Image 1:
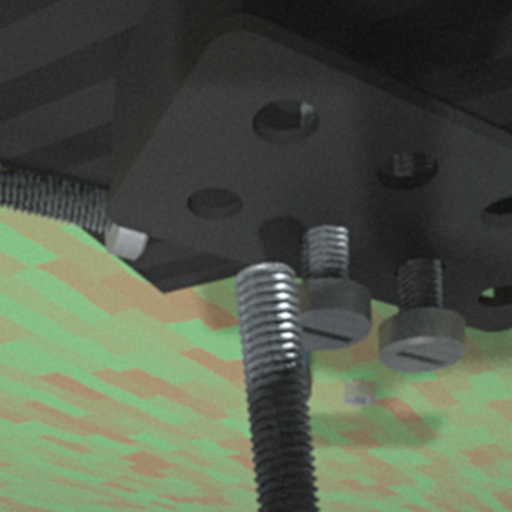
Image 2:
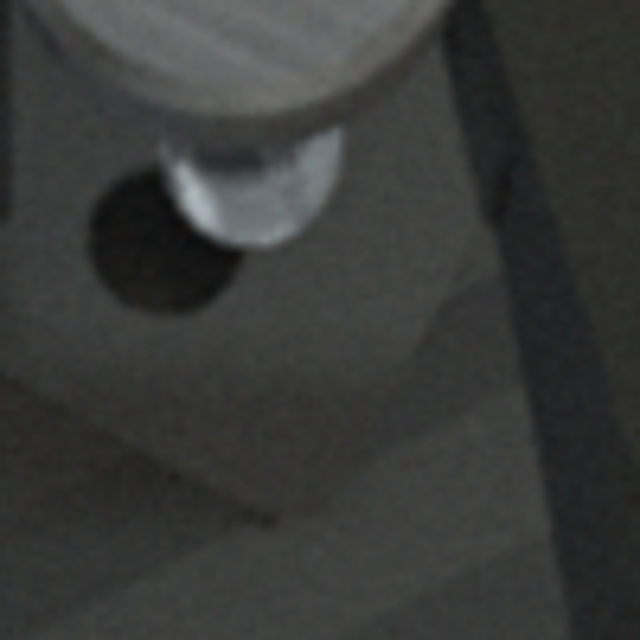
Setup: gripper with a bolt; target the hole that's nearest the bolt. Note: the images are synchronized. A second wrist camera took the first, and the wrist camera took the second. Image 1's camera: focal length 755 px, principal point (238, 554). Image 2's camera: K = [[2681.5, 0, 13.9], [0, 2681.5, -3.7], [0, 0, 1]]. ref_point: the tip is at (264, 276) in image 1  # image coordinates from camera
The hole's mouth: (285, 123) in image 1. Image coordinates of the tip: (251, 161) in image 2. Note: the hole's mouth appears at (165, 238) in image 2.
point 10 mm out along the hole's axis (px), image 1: (285, 169)
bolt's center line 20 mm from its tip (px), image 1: (275, 376)
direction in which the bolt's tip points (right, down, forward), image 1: [-0.09, -0.99, 0.13]
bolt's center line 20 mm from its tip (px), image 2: (246, 92)
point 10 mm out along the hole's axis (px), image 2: (173, 214)
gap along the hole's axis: 32.7 mm
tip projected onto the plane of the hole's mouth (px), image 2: (215, 247)
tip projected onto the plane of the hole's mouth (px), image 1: (265, 120)
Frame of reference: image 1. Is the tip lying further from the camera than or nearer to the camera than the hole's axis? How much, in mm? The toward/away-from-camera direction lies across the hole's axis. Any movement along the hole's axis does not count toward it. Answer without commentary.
0.9 mm nearer
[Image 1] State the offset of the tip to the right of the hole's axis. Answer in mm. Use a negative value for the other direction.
-4.0
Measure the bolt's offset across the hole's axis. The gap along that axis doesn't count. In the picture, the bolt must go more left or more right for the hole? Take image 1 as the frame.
More right
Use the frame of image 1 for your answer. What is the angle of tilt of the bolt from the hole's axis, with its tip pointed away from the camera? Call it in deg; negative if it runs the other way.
-1
